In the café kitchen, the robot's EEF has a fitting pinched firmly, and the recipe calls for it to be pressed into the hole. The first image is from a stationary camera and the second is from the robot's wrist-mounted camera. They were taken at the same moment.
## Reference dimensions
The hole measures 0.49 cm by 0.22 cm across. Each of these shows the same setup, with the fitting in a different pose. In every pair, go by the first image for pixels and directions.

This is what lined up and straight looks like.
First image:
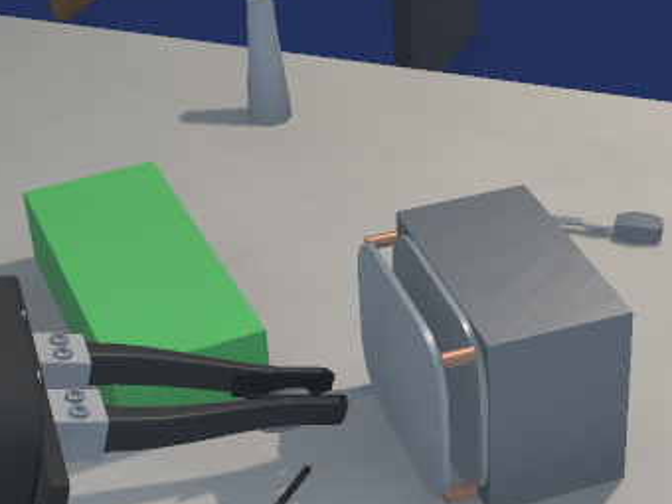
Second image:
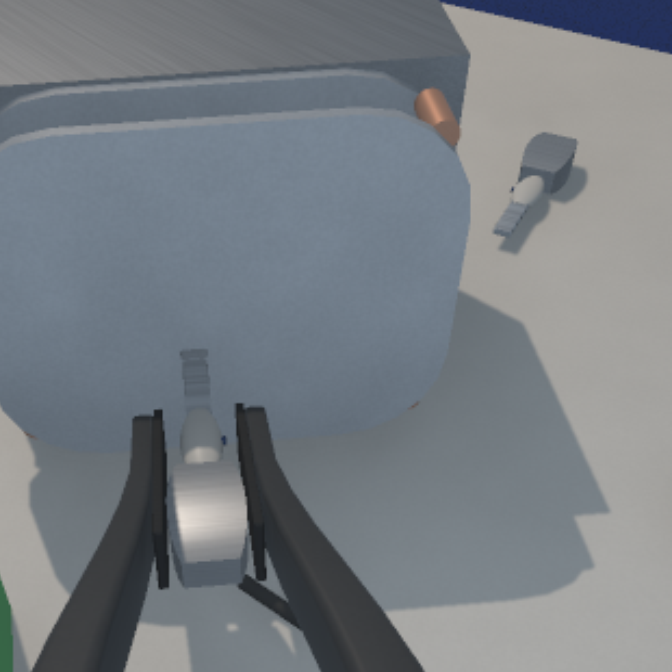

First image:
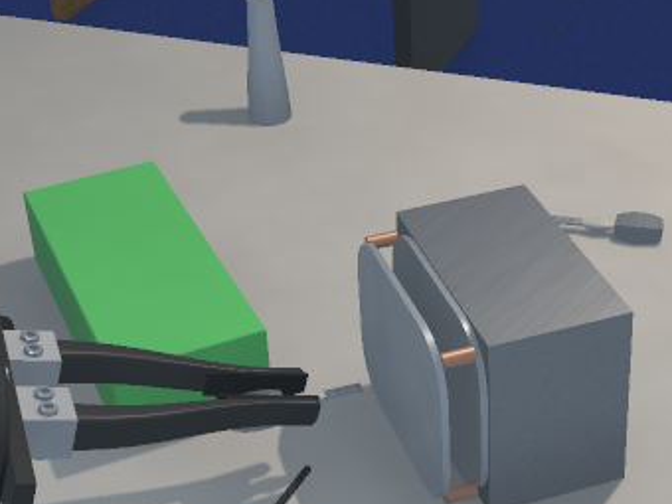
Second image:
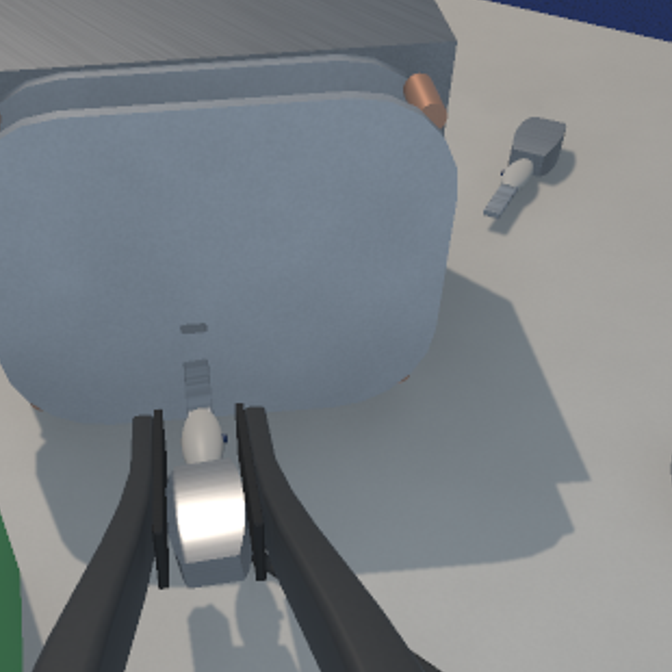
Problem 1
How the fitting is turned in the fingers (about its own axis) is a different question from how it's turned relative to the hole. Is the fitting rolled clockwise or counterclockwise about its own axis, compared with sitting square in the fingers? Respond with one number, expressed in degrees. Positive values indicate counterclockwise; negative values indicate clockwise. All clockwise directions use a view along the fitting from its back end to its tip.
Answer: 7
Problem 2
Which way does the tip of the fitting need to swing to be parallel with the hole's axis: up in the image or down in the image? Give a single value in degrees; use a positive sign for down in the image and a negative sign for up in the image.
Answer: -1
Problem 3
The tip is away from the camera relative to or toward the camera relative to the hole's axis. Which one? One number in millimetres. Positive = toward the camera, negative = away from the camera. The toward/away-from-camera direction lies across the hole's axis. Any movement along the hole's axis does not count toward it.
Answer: 1.0
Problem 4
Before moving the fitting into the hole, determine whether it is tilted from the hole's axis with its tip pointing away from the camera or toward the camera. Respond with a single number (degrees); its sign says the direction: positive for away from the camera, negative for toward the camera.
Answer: 1
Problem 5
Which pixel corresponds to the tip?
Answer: [361, 387]
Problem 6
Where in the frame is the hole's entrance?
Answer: [394, 383]
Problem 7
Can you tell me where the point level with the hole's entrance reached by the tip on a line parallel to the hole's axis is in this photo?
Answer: [394, 379]
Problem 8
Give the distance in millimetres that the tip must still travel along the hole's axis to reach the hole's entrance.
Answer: 11.8 mm

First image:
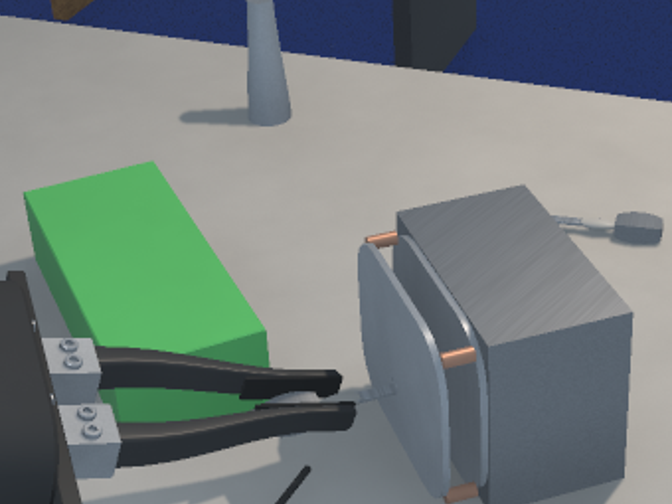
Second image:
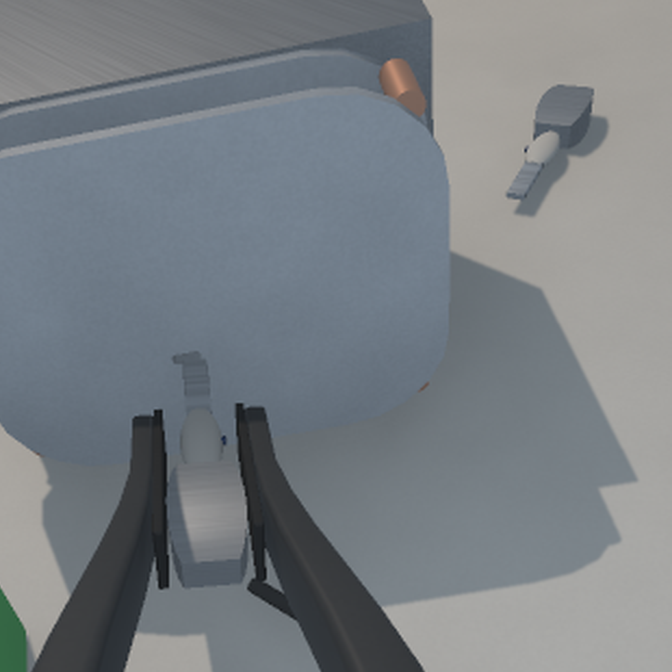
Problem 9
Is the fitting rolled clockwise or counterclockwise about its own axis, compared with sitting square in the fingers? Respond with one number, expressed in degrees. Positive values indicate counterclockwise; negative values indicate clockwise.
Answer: 0
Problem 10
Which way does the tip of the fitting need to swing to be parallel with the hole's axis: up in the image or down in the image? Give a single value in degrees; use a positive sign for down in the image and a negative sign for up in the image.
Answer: 0
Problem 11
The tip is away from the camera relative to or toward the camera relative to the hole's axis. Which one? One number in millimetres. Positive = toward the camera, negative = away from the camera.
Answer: 0.1
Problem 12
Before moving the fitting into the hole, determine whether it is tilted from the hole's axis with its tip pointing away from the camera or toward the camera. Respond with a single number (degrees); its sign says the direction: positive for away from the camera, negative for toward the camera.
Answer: 0
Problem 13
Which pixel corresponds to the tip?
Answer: [395, 388]
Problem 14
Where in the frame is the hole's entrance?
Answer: [394, 383]
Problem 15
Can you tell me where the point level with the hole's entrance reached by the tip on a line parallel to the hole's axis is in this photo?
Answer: [396, 388]
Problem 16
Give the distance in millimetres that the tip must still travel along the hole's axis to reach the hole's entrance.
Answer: 0.2 mm

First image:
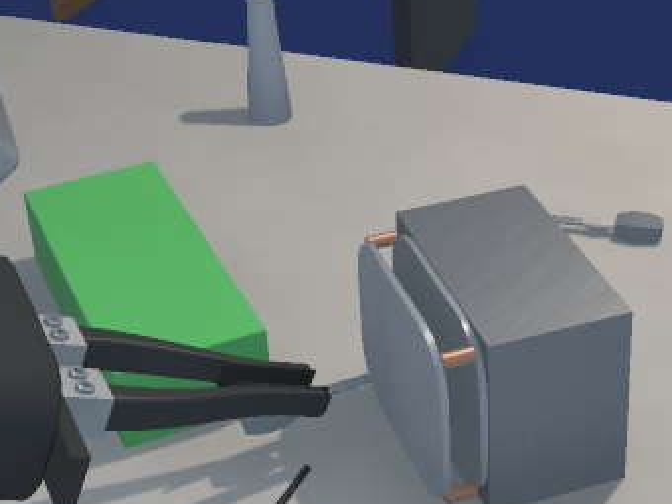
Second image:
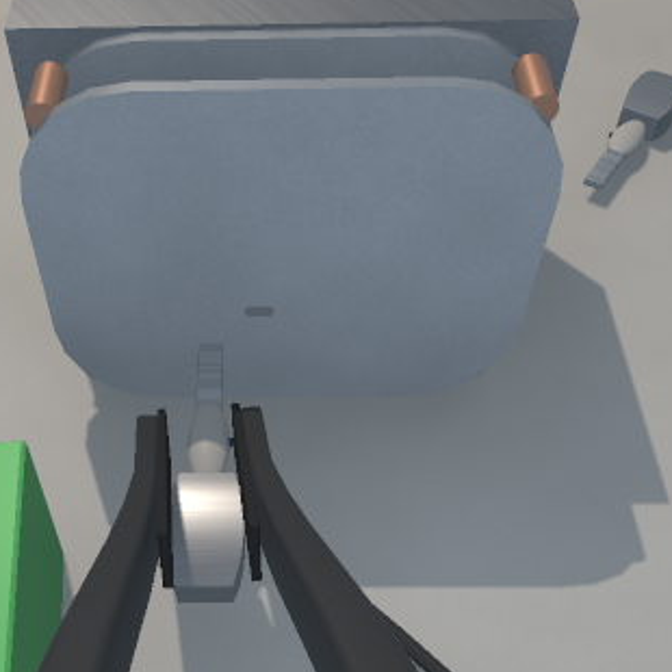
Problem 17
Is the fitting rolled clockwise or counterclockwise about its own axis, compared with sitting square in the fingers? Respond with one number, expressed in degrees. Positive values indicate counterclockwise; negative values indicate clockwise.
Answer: 1
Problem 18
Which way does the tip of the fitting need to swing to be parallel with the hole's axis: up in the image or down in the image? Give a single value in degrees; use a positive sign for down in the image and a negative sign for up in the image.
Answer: 5
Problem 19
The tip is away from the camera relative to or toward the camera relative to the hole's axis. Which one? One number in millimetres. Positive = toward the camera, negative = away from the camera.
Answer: -7.6
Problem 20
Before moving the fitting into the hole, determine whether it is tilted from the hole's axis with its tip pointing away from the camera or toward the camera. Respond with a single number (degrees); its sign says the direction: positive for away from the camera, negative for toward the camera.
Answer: -3
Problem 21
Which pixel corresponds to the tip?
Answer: [369, 377]
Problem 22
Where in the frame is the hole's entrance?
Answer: [394, 383]
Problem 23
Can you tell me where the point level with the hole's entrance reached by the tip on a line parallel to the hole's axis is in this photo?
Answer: [386, 373]
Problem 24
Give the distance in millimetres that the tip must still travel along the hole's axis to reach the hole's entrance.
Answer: 6.4 mm

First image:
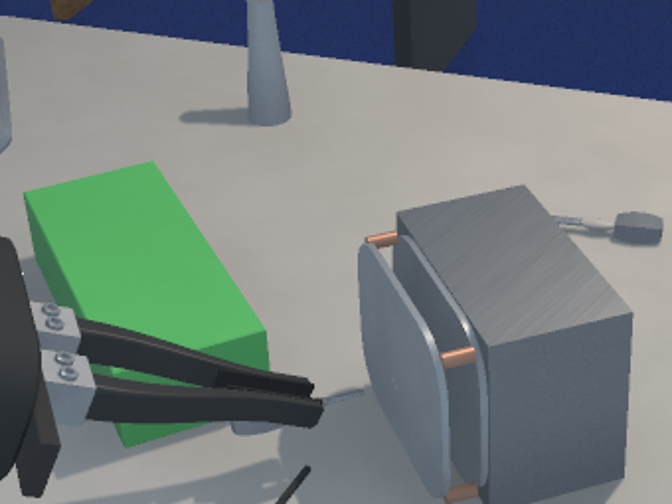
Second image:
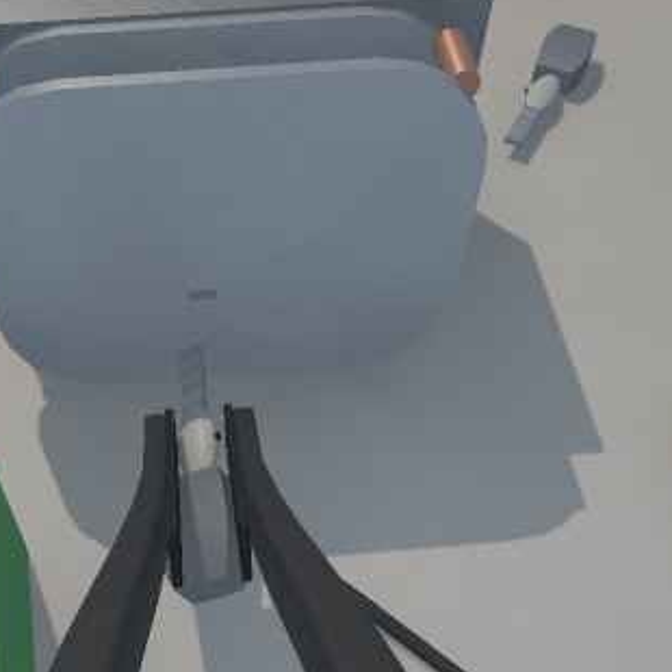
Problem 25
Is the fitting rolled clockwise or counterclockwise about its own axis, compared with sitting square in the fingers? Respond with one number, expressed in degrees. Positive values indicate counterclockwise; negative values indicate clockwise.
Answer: 26
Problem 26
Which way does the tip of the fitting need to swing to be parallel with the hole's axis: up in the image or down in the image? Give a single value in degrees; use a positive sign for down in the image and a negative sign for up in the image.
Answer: 0
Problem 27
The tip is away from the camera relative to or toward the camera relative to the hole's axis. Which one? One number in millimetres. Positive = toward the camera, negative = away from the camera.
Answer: -3.8
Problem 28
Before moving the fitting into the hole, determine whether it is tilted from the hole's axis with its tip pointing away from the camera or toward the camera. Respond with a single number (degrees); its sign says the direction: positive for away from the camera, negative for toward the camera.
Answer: 0
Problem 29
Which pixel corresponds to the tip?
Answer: [363, 391]
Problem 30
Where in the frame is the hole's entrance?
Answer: [394, 383]
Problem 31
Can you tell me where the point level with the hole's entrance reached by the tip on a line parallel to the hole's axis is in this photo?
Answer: [392, 384]
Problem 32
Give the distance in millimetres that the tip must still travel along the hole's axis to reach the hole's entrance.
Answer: 10.4 mm
